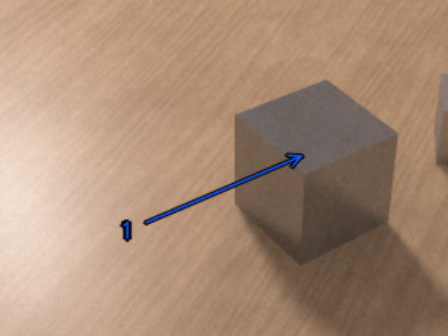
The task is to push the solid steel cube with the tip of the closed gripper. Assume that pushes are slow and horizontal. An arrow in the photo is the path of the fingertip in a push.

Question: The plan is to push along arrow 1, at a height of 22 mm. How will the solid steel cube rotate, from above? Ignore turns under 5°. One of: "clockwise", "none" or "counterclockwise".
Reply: clockwise
